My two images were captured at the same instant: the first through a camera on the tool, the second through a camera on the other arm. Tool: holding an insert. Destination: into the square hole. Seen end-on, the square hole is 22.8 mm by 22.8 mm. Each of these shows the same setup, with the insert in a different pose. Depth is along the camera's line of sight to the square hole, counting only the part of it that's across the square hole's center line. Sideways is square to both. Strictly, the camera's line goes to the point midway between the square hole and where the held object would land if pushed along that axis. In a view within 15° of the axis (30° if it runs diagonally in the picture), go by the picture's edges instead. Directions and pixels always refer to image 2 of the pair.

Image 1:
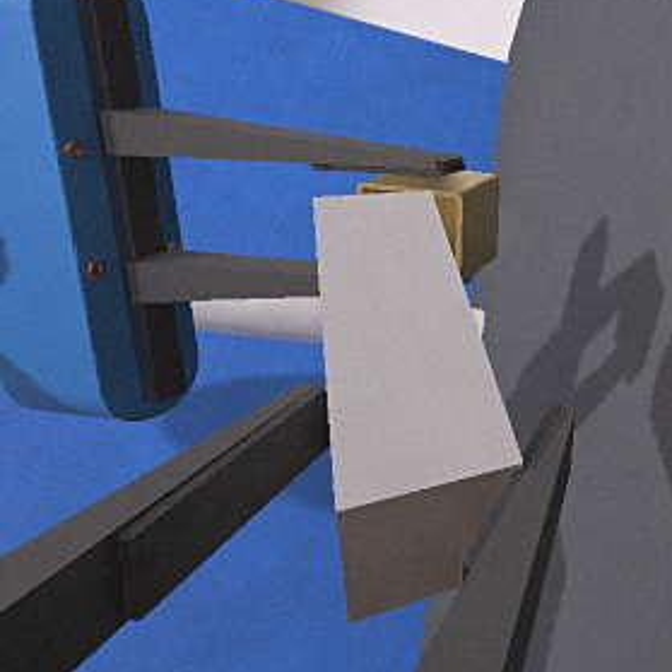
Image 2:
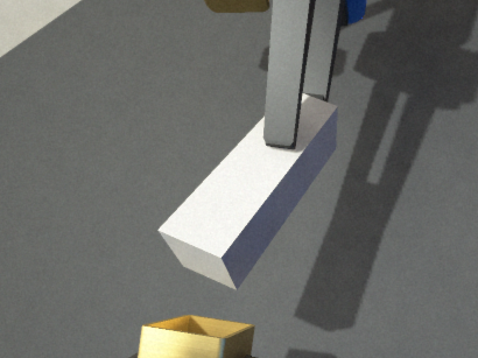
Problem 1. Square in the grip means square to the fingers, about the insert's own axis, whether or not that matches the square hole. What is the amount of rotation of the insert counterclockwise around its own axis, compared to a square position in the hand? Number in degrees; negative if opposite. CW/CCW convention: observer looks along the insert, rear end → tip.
-5
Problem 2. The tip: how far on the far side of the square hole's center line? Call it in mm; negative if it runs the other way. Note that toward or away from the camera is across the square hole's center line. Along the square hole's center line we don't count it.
+4

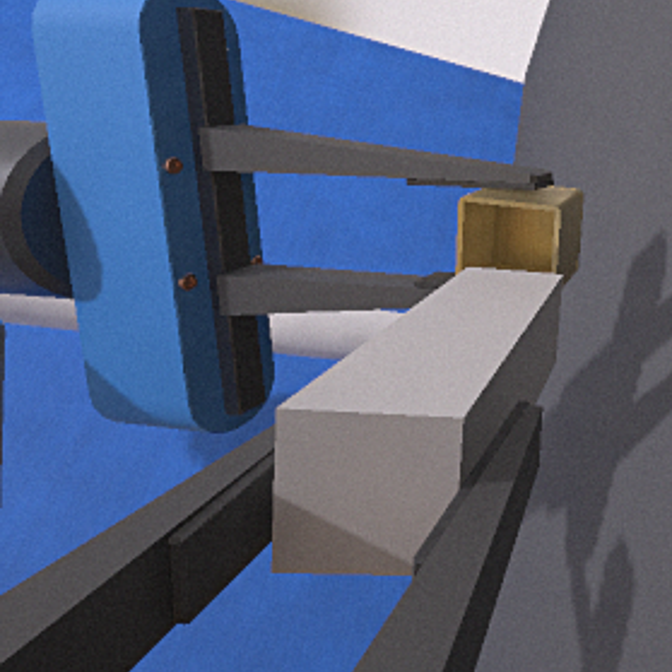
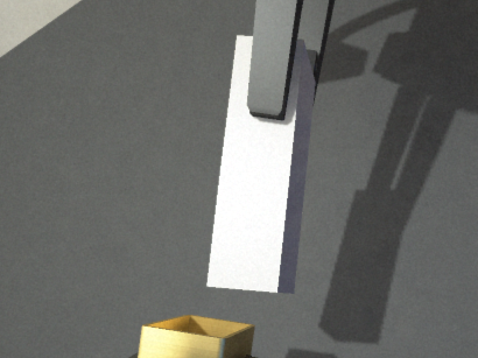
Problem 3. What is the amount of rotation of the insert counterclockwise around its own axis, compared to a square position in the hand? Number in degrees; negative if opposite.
0
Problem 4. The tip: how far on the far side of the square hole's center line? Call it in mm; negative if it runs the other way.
+1

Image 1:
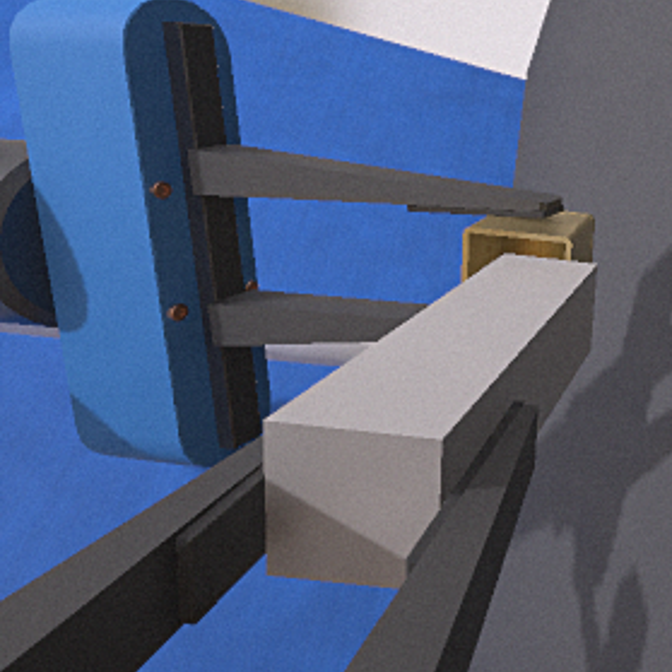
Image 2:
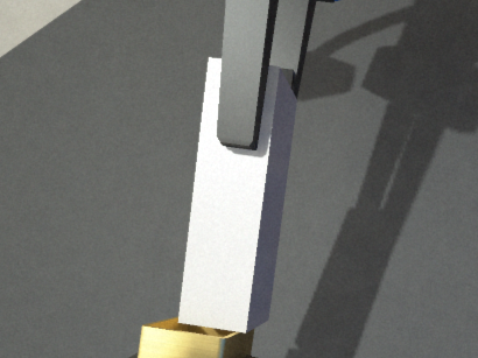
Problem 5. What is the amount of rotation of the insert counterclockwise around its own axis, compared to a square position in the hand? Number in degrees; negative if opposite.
0
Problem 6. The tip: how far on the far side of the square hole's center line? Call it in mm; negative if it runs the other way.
+6

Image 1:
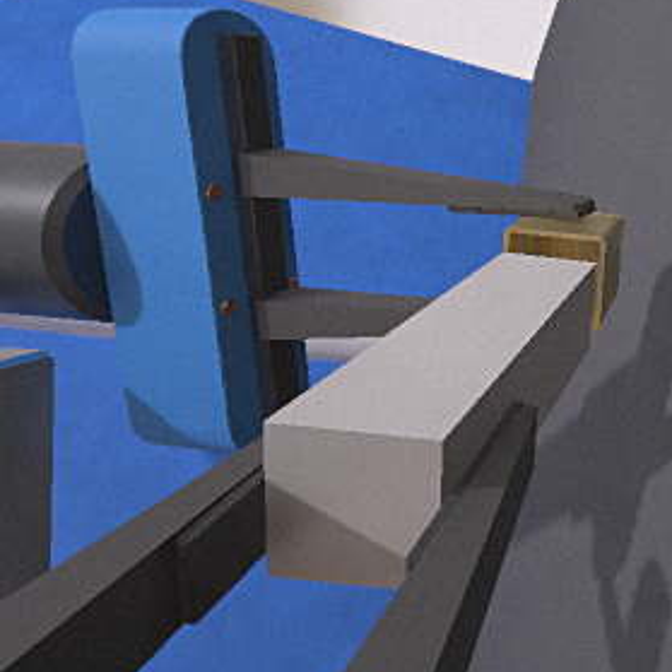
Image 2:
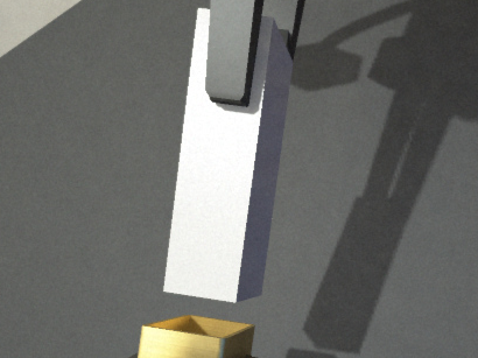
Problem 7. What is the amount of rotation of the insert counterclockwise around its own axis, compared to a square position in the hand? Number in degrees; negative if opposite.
0
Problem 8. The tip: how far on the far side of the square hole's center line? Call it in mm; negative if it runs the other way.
+1

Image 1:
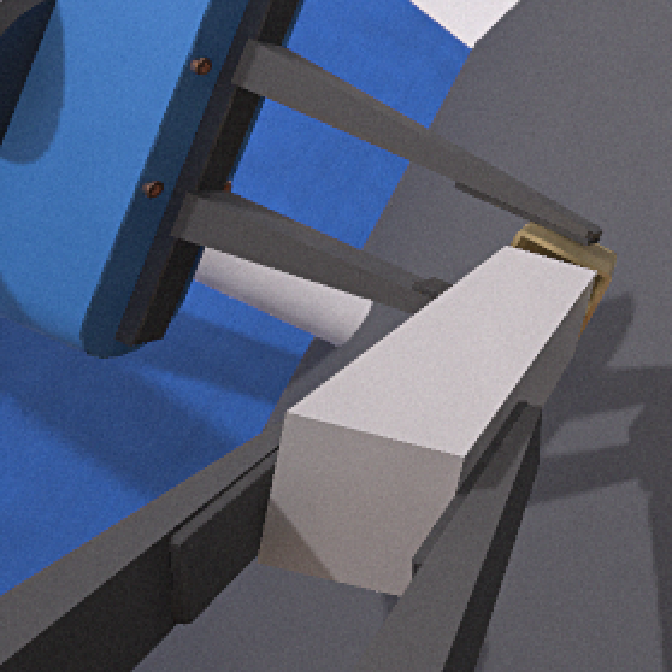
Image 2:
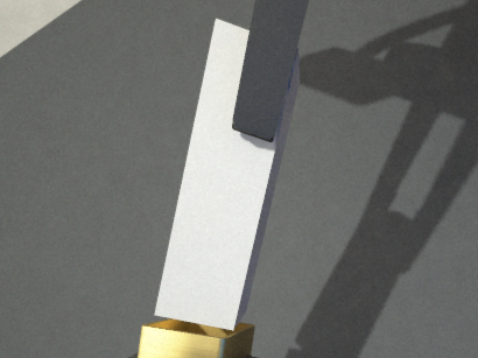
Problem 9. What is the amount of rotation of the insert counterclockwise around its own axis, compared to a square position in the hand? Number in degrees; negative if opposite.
-10
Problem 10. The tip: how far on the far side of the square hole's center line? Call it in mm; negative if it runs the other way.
0

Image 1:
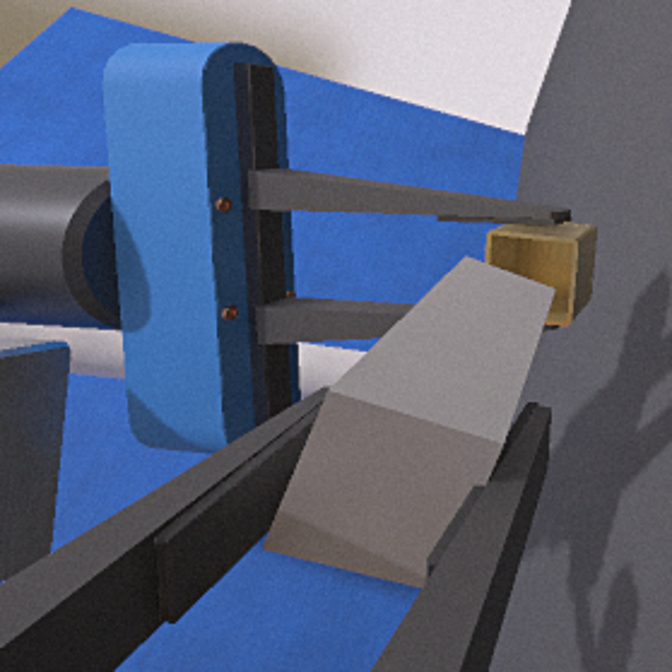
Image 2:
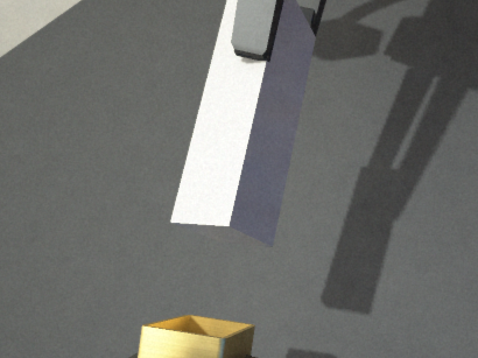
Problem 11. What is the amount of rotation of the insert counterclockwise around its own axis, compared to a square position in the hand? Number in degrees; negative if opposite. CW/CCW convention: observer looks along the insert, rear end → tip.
-18
